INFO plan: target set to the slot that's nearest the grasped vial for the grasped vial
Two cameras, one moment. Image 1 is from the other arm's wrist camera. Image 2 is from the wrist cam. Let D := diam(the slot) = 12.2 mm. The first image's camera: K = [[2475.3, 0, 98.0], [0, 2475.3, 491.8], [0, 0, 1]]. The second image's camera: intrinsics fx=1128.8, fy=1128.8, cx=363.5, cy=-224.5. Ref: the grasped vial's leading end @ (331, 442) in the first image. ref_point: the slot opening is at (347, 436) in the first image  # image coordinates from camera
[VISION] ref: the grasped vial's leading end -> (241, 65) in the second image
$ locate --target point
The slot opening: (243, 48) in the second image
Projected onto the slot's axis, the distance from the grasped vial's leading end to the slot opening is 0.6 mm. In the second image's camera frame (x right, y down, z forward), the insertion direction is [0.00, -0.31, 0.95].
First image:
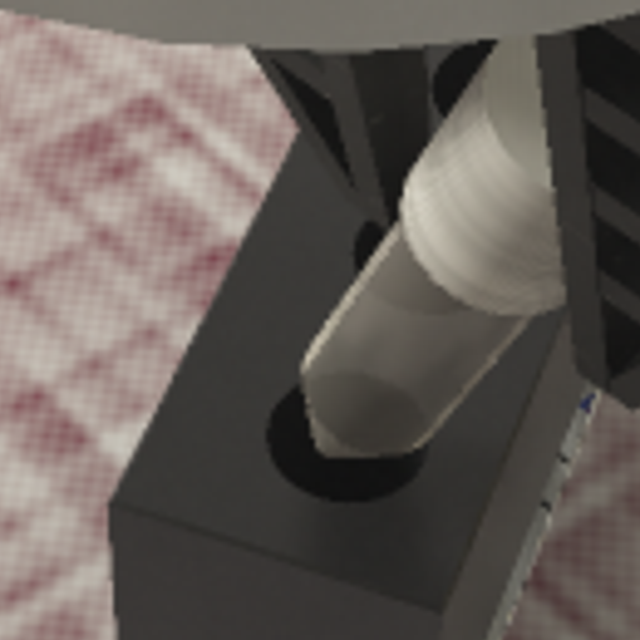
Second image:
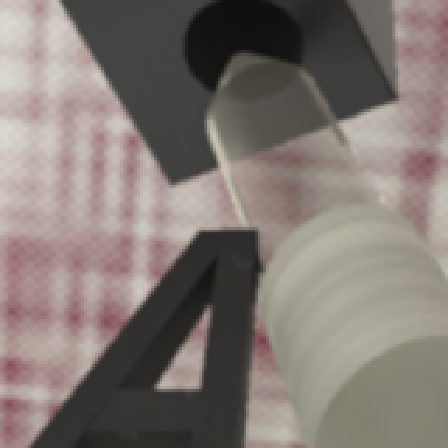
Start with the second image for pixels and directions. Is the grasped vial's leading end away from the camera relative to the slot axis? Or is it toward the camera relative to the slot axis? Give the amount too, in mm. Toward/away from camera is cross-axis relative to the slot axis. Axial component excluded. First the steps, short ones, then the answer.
The second image: tip at (241, 65), slot at (243, 48)
The first image: tip at (331, 442), slot at (347, 436)
Let g be the gap along the axis, d the offset away from the second image's camera, and s the offset to the right in the second image
s ≈ 0.1 mm
In the second image it looks 1.6 mm out along the axis: 0.53 g + 0.85 d = 1.6
In the first image it looks -0.5 mm out along the axis: 0.59 g - 0.5 d - 0.63 s = -0.5
Solving: g = 0.6 mm, d = 1.5 mm
Final answer: away, 1.5 mm

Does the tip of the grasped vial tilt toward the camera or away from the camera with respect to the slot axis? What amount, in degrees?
away, 8 degrees

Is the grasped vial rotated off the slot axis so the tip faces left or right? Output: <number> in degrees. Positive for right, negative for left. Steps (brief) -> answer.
Tip at (241, 65)
30 mm back along its center line: (330, 251)
If it were straight, that would be at (201, 289)
The difference has a component of 120.8 px right
At about 13.28 px/mm, that's 120.8 / 13.28 = 9.1 mm
Its back end leans asin(9.1 / 30) = 18° that way, so its tip points left
Final answer: -18
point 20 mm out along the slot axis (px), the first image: (360, 263)
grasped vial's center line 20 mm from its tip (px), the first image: (424, 321)
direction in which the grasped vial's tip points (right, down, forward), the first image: [-0.23, 0.39, 0.89]
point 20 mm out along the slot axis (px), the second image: (219, 179)
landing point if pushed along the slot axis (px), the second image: (242, 62)
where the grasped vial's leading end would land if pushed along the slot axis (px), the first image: (331, 446)

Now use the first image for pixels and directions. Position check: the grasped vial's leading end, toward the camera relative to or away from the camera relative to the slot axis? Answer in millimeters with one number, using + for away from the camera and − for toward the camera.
-1.1

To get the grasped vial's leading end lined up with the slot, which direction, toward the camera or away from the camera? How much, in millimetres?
away, 1.1 mm
